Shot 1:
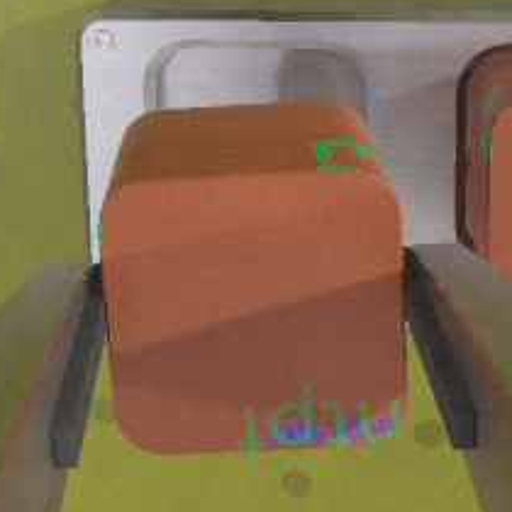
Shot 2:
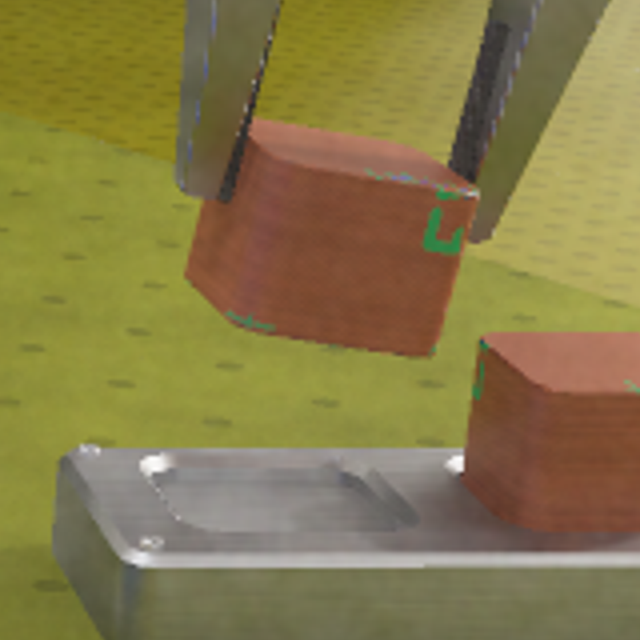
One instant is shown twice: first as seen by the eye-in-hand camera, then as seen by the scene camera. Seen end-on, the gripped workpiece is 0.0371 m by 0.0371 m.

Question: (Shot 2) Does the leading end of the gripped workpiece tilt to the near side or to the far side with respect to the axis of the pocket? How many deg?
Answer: 2° to the near side

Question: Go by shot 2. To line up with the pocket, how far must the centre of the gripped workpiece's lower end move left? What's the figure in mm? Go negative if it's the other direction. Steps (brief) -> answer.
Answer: Leading end at (306, 316), pocket at (277, 491)
Gap along the axis ≈ 31.2 mm
Pushed straight in, it lands at (287, 490)
Its miss has a component of 10.3 px right
Scale that way ≈ 5.82 px/mm
Offset = 10.3 / 5.82 = 1.8 mm
Answer: 1.8

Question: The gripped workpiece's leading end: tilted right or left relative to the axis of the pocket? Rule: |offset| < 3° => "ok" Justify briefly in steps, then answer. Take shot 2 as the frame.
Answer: Leading end at (306, 316)
20 mm back along its center line: (337, 201)
If it were straight, that would be at (319, 199)
The difference has a component of 18.0 px right
At about 6.04 px/mm, that's 18.0 / 6.04 = 3.0 mm
Its rear end leans asin(3.0 / 20) = 9° that way, so its leading end points left
Answer: left

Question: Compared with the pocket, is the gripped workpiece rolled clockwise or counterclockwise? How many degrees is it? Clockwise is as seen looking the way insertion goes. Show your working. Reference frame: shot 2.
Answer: Across its leading end, its midline runs from (204, 299) to (407, 331)
Matched to the pocket, that would run from (203, 298) to (408, 333)
So it's rolled about 2° counterclockwise
Answer: 2° counterclockwise
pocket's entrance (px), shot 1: (259, 154)
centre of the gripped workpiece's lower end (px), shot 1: (248, 221)
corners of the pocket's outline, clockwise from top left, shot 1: (151, 49), (366, 52), (367, 259), (159, 249)
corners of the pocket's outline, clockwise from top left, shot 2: (142, 456), (353, 457), (420, 528), (195, 528)
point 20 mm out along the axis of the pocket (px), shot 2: (289, 380)
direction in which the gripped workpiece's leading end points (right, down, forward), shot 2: [-0.19, 0.91, 0.36]
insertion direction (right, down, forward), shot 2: [-0.04, 0.92, 0.38]
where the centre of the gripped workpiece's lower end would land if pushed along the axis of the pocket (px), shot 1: (270, 151)
